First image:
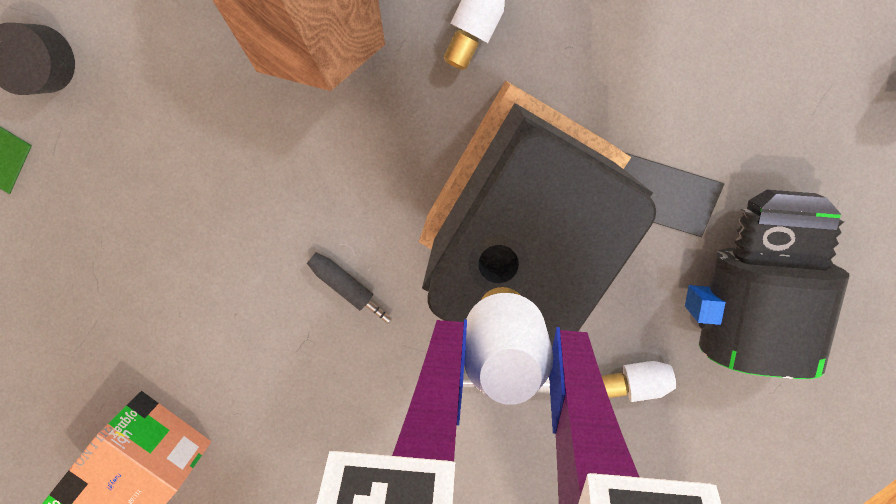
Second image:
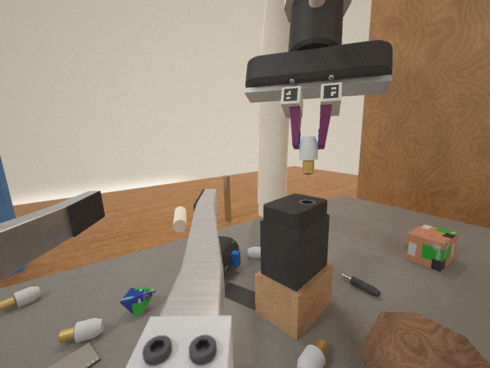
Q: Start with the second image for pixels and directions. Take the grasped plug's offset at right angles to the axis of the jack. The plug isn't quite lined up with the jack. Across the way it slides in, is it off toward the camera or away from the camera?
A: away
